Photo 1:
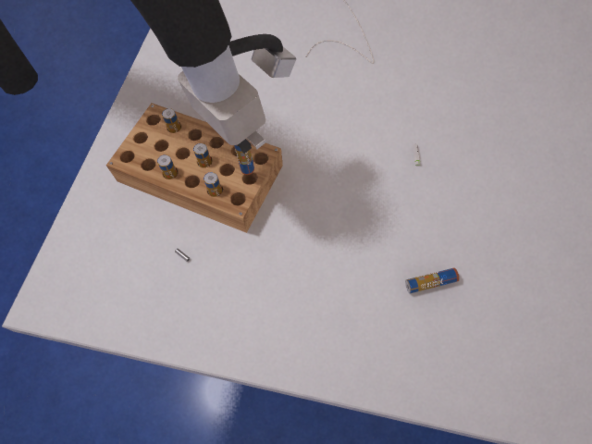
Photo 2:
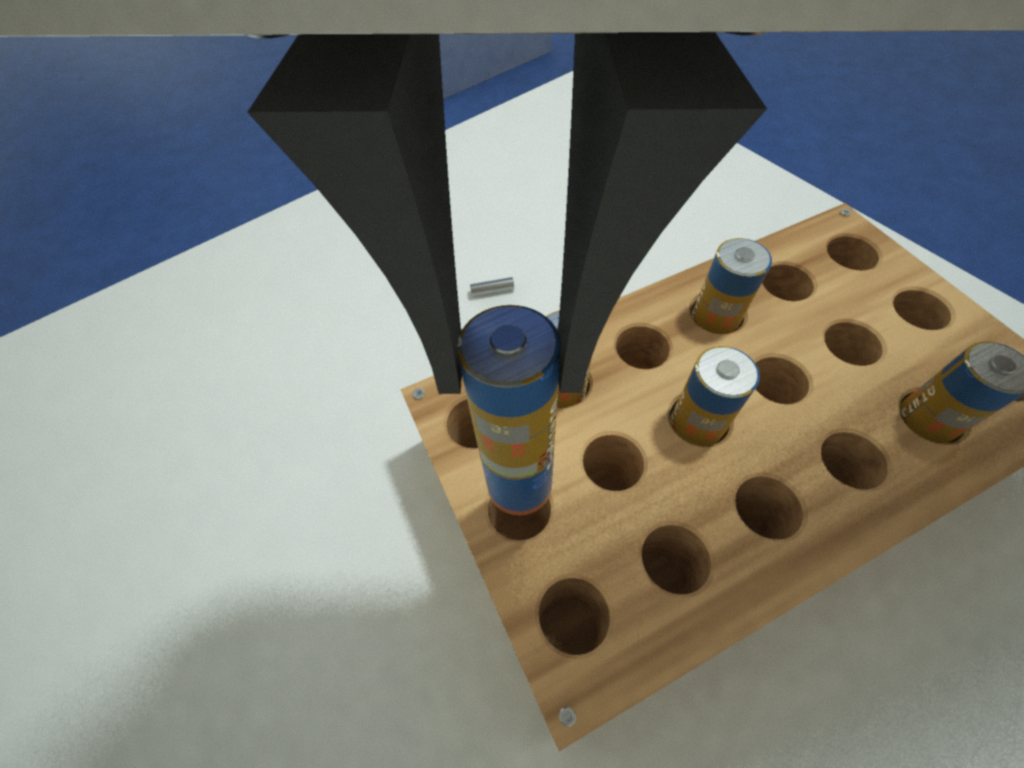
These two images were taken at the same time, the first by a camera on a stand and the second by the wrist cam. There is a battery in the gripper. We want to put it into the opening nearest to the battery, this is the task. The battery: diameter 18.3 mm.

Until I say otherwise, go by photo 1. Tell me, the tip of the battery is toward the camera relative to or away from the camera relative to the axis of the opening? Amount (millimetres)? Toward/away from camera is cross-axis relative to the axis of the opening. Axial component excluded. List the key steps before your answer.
Photo 1: tip at (247, 169), opening at (249, 177)
Photo 2: tip at (519, 483), opening at (519, 507)
Let g be the gap along the axis, d the offset away from photo 1's camera, and s the offset to the right in photo 1
s ≈ -0.2 mm
In photo 1 it looks 11.6 mm out along the axis: 0.54 g + 0.84 d = 11.6
In photo 2 it looks 6.4 mm out along the axis: 0.32 g - 0.5 d - 0.81 s = 6.4
Solving: g = 20.5 mm, d = 0.6 mm
Answer: Away, 0.6 mm

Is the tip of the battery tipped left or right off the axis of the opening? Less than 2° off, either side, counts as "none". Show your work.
Tip at (247, 169)
30 mm back along its center line: (244, 156)
If it were straight, that would be at (244, 156)
The difference has a component of 0.4 px left
At about 0.8 px/mm, that's 0.4 / 0.8 = 0.5 mm
Its back end leans asin(0.5 / 30) = 1° that way, so its tip points right
Answer: none

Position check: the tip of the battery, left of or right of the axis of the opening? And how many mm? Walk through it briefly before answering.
Tip at (247, 169), opening at (249, 177)
Gap along the axis ≈ 20.5 mm
Pushed straight in, it lands at (249, 177)
Its miss has a component of 0.2 px left
Scale that way ≈ 0.74 px/mm
Offset = 0.2 / 0.74 = 0.3 mm
Answer: Left, 0.3 mm
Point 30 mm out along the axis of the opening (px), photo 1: (247, 165)
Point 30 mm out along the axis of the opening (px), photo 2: (516, 470)
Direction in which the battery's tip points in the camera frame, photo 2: [0.04, 0.54, 0.84]
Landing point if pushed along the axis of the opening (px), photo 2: (521, 507)

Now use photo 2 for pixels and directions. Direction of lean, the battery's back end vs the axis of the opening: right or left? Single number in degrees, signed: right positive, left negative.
0
